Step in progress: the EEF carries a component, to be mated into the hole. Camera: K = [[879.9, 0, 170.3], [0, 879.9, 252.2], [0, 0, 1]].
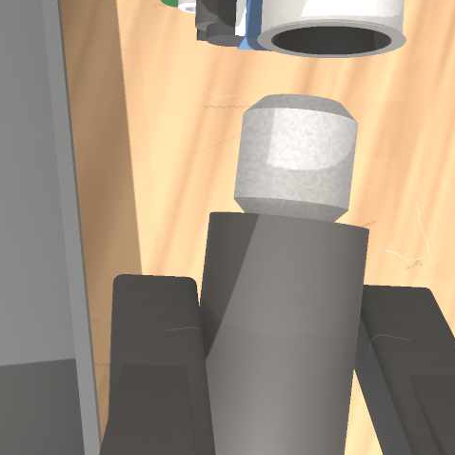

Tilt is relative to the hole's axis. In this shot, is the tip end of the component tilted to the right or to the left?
It's tilted to the right.

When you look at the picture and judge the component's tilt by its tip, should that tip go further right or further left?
The tip should go further left.

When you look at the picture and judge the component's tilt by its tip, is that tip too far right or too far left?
The tip is too far right.

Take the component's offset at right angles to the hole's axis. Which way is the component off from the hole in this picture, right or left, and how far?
Left, 3.0 mm

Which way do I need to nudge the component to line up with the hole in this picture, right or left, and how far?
Right, 3.0 mm

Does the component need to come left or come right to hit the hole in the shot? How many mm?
Right, 3.0 mm

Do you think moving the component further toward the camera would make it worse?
Yes
